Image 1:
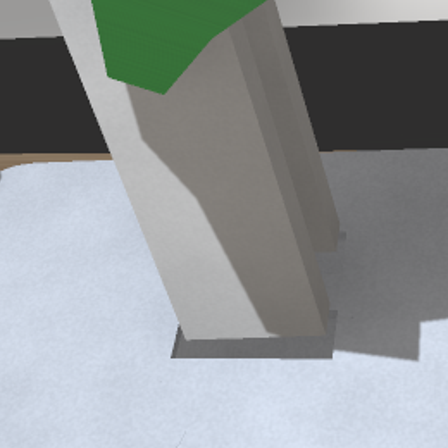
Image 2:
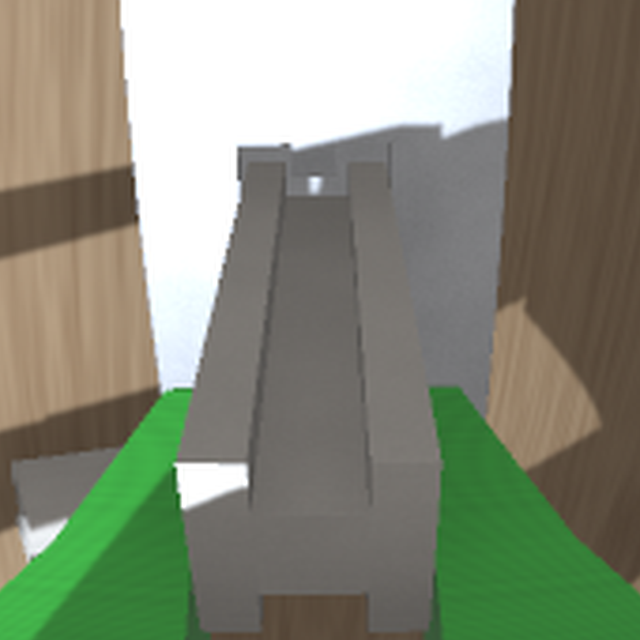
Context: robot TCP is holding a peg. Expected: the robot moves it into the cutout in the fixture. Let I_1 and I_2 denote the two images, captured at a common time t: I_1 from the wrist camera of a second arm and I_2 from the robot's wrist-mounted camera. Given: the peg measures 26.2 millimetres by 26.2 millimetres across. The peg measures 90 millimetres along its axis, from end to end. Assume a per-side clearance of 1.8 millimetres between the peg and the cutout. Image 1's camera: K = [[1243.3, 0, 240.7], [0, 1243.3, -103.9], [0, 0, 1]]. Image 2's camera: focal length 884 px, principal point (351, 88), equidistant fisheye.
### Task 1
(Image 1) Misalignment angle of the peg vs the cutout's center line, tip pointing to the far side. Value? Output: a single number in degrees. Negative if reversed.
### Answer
-1
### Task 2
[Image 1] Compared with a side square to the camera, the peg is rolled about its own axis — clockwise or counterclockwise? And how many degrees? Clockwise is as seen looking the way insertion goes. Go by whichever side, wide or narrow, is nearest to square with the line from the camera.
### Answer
Clockwise, 23°
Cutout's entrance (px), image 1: (261, 292)
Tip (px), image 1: (265, 280)
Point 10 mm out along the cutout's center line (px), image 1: (251, 255)
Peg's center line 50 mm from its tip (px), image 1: (195, 76)
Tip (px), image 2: (317, 224)
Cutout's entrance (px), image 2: (315, 213)
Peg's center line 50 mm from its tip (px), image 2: (314, 361)
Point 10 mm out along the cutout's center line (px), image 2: (314, 236)
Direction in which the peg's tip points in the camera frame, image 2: [-0.03, -0.25, 0.97]
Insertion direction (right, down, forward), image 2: [-0.03, -0.30, 0.95]
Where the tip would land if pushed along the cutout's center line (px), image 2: (317, 218)
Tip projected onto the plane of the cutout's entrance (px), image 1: (268, 290)
